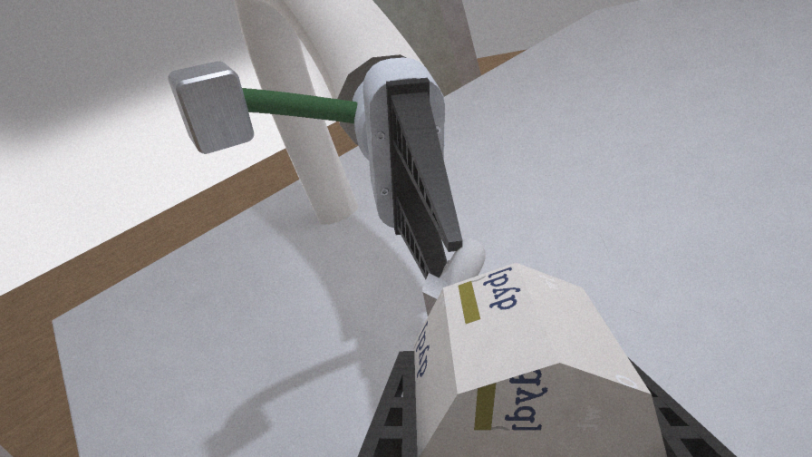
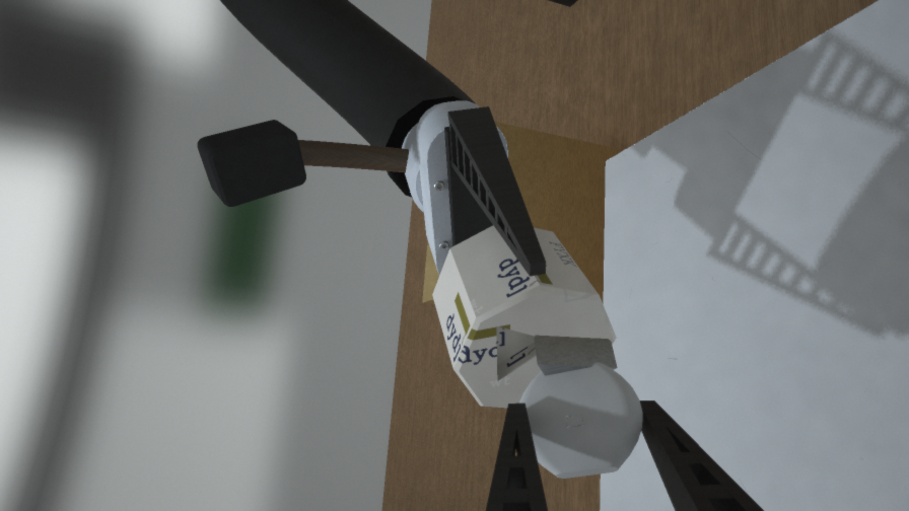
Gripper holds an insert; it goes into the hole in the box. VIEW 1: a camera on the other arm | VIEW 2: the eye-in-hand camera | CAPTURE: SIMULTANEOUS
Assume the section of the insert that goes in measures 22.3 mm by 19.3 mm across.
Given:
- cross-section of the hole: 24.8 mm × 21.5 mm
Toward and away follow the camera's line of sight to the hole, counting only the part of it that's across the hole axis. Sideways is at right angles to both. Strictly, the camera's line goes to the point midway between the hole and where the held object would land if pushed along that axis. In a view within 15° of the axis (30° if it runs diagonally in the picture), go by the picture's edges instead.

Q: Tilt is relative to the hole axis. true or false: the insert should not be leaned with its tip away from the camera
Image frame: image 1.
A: true
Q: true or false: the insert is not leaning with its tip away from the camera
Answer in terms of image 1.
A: false
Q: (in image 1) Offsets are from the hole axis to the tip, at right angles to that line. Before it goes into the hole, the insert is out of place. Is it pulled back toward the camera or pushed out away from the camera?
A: Pushed out
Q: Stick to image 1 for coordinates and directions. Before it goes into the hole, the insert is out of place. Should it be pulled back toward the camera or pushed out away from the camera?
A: Pulled back
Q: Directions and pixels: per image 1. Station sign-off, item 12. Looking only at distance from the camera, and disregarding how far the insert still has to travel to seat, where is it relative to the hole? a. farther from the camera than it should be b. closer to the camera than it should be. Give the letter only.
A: a
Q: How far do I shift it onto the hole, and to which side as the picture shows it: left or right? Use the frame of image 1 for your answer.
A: 15.5 mm to the right
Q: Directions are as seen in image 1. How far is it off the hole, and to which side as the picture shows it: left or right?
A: 15.5 mm to the left
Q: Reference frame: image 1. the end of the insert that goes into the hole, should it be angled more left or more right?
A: right
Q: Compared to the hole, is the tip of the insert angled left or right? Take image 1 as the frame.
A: Left.
